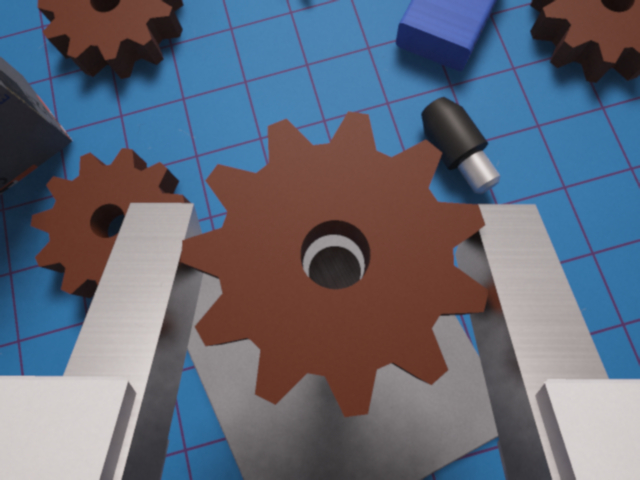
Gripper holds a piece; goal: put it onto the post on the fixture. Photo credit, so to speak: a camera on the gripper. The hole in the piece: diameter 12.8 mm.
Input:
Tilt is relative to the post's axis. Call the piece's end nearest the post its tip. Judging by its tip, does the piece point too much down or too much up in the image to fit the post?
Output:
up
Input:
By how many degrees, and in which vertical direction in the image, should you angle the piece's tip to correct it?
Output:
2.1° down
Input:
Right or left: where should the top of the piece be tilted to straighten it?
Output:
left
